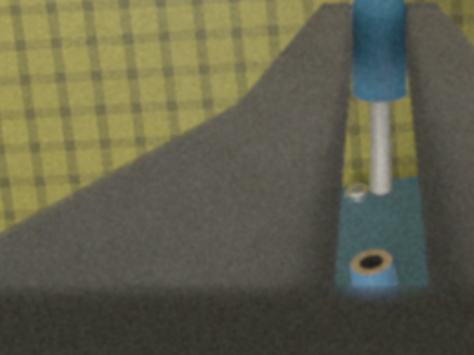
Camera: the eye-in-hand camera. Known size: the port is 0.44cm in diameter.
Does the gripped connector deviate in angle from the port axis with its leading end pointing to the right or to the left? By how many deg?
8.0° left
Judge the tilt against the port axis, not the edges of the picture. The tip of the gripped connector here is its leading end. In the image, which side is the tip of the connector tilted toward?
Left
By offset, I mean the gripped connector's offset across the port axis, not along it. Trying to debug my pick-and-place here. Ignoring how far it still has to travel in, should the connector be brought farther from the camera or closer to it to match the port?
Closer
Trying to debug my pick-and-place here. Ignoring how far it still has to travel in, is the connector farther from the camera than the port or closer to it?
Farther
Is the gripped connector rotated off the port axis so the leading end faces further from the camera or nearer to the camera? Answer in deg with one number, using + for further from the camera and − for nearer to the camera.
-2.8
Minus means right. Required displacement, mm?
3.5 mm
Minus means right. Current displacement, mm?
-3.5 mm
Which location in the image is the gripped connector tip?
(380, 191)
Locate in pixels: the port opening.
(371, 262)
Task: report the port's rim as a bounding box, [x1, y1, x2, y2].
[359, 254, 383, 269]
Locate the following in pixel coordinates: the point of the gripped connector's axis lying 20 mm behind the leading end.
(379, 81)
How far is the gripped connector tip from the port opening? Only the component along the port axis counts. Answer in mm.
11.6 mm
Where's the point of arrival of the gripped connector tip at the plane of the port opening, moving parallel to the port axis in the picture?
(389, 251)
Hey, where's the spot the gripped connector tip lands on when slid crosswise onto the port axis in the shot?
(361, 201)
